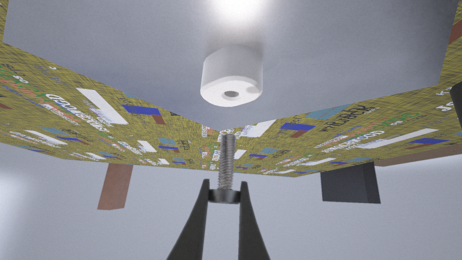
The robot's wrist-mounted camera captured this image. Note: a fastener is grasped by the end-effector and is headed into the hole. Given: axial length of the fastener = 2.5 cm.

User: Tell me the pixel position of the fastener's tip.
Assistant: [228, 135]
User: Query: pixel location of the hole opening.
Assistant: [231, 96]
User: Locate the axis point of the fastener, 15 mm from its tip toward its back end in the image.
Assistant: [225, 174]
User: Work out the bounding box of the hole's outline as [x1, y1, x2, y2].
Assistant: [223, 92, 239, 99]
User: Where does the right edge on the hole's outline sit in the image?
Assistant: [239, 96]
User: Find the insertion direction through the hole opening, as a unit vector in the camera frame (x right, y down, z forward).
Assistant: [0.06, -0.94, 0.32]
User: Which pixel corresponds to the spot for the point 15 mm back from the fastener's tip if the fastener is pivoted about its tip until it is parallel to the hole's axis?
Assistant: [225, 174]
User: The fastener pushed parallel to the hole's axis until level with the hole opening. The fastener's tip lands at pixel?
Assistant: [231, 92]
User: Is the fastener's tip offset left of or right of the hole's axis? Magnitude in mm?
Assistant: 0.1 mm left
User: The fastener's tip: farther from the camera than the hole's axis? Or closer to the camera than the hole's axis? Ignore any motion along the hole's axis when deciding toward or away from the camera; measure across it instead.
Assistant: closer
